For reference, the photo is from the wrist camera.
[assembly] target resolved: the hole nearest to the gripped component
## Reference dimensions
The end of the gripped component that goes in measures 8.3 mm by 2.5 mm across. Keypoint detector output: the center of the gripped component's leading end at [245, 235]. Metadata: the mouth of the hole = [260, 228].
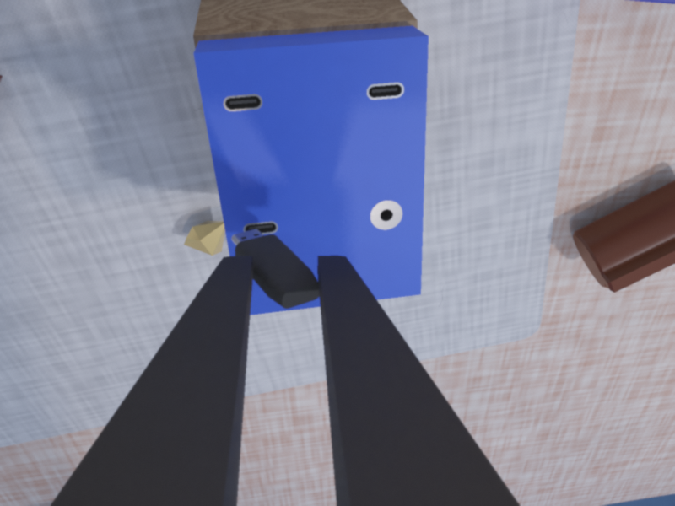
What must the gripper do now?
Swing the gripped component's rear end 25° to the left, pivoting on its tip. Turn it 5° anticlockwise, as seen from its rear end. Shift the gripped component 4.2 mm to the right and 0.7 mm nearer to the camera. Then slide it straight in.

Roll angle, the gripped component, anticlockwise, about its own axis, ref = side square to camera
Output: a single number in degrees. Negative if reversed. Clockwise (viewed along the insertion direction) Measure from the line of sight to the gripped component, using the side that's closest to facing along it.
-34

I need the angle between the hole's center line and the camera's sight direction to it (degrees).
27

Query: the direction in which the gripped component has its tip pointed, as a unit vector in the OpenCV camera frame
[-0.54, -0.47, 0.70]

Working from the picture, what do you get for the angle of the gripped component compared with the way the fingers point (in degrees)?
27

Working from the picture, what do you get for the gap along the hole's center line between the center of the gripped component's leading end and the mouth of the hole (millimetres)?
2.7

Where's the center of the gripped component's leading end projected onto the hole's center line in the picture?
[260, 233]

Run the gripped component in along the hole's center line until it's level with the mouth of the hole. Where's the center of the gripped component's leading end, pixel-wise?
[245, 230]
